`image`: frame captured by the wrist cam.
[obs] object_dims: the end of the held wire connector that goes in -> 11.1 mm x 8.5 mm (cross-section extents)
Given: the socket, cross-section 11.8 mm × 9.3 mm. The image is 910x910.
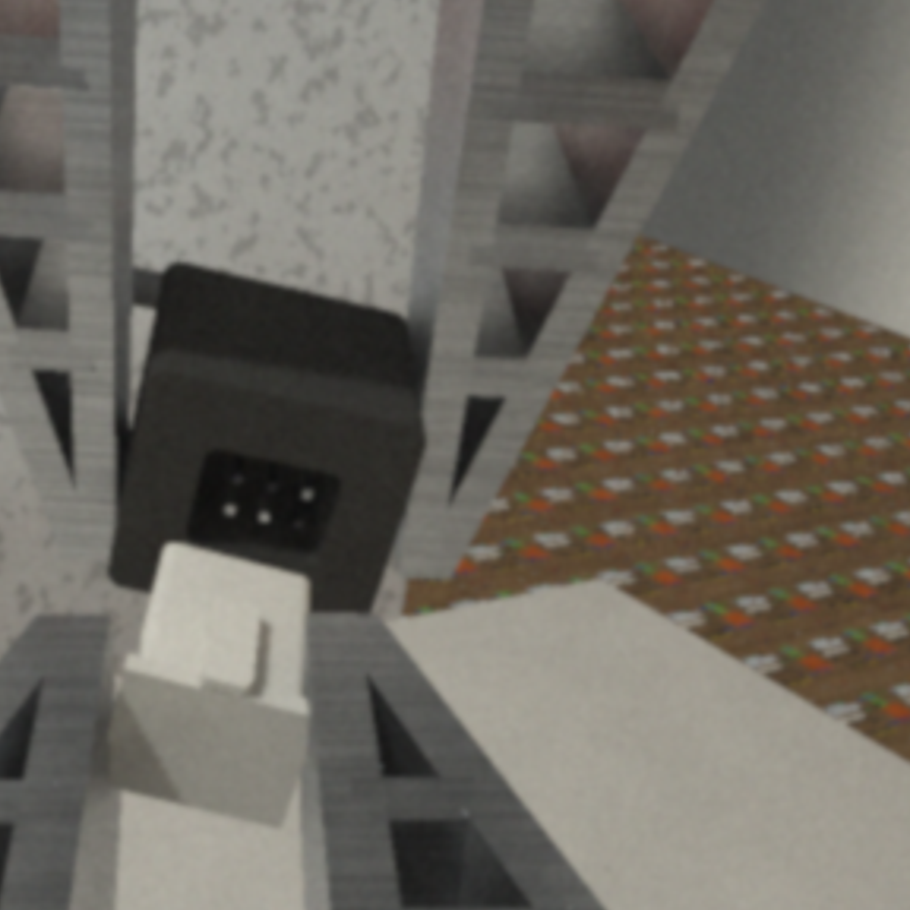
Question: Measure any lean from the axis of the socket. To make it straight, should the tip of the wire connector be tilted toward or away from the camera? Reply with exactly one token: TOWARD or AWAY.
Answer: TOWARD

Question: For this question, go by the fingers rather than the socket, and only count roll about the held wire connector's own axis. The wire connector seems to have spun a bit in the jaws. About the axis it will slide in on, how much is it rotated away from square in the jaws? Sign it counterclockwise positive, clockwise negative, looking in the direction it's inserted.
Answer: -15°

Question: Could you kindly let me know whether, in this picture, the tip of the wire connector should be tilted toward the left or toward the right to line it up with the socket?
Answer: The tip should be tilted toward the left.

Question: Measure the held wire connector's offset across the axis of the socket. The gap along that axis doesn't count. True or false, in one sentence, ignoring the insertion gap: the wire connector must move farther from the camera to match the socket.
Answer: True, it must move farther from the camera.

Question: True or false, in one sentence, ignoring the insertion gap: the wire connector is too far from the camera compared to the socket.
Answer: False, it is not too far from the camera.

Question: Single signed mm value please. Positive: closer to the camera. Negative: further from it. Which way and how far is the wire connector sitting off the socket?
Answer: 2.0

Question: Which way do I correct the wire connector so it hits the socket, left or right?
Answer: right

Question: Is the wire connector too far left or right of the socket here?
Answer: left
